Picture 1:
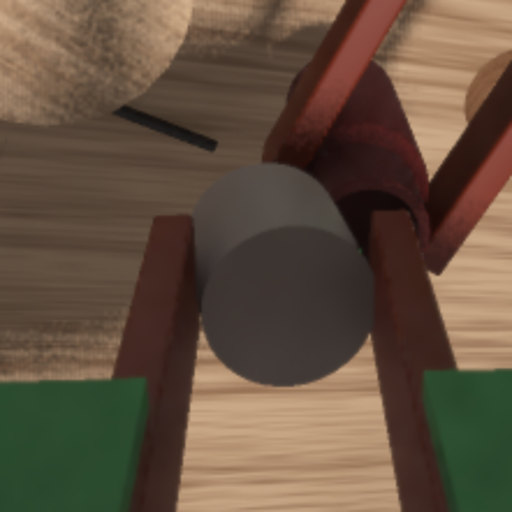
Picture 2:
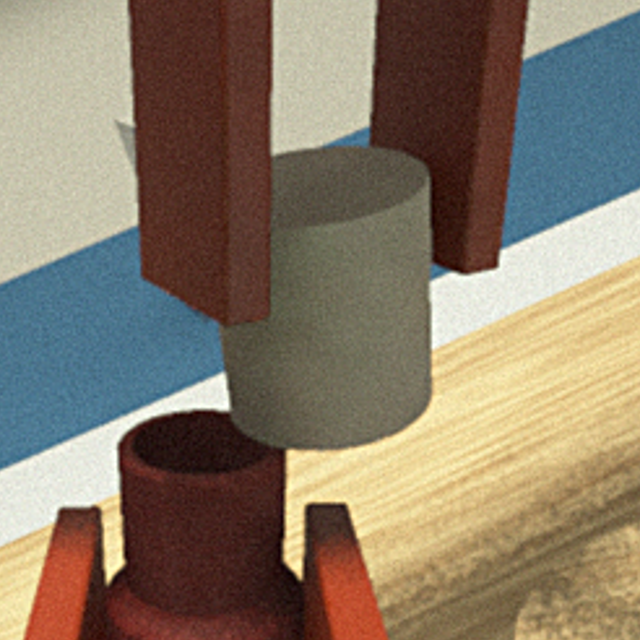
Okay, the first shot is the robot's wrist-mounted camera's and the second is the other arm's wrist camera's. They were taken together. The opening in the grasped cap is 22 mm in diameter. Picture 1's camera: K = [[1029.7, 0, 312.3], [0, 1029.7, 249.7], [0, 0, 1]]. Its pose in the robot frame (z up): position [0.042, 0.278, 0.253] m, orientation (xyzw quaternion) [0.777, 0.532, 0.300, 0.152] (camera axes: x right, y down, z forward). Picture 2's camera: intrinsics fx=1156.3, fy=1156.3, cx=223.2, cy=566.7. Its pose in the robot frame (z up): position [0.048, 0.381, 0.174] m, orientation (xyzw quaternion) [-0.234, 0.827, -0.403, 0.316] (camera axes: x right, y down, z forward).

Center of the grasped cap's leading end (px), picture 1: (264, 235)
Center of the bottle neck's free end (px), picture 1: (369, 236)
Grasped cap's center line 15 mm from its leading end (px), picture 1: (277, 273)
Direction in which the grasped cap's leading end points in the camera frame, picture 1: [-0.18, -0.39, 0.90]
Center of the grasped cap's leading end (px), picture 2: (330, 399)
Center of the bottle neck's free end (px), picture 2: (202, 442)
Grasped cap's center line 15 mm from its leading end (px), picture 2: (321, 287)
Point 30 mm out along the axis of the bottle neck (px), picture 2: (198, 189)
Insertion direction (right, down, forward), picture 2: [0.00, 0.85, 0.53]
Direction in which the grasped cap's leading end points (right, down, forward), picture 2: [0.12, 0.79, 0.60]
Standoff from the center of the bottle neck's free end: 2.2 mm
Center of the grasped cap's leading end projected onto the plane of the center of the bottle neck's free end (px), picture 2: (329, 416)
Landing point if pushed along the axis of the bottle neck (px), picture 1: (264, 230)
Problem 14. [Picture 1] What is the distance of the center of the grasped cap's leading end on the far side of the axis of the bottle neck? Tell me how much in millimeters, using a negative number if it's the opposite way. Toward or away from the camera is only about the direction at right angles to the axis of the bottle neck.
-3.1
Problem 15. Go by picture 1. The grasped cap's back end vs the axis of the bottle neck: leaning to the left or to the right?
Right
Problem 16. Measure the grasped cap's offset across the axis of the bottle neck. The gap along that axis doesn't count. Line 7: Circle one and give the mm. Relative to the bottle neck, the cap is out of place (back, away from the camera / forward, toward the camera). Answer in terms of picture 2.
Back, away from the camera, 8.2 mm
